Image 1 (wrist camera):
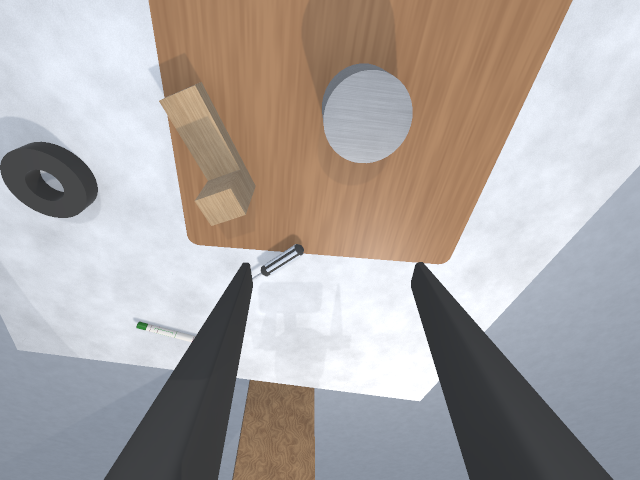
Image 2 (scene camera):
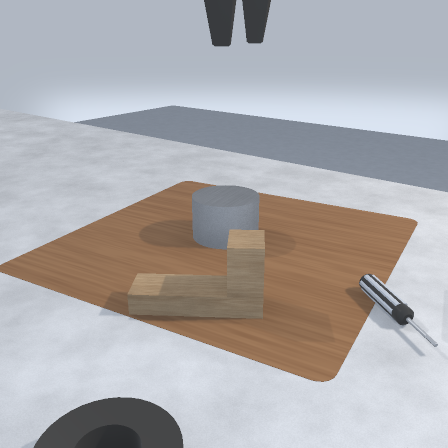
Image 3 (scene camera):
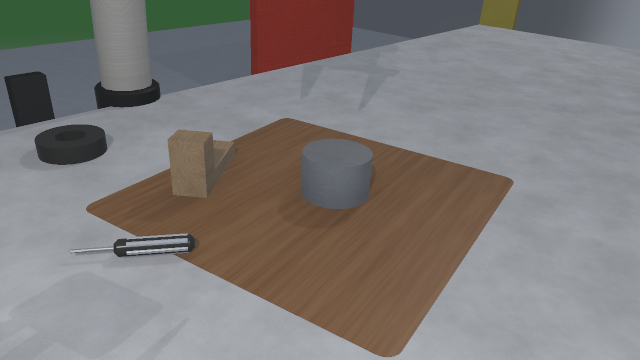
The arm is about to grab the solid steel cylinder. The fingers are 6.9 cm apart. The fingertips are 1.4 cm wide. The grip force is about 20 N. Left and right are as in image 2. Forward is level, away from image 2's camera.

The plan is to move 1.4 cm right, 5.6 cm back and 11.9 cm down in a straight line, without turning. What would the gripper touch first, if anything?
Nothing
